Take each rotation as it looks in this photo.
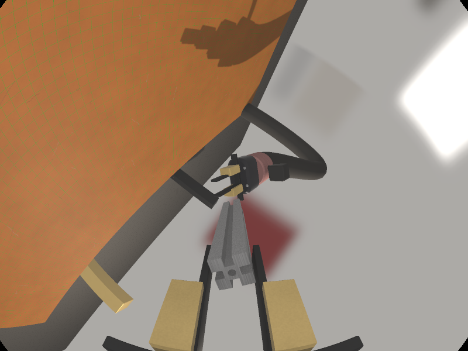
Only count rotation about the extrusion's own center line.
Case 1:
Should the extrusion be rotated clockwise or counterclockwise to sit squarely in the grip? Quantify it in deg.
16° clockwise
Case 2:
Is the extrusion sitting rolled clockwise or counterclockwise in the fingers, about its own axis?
Counterclockwise
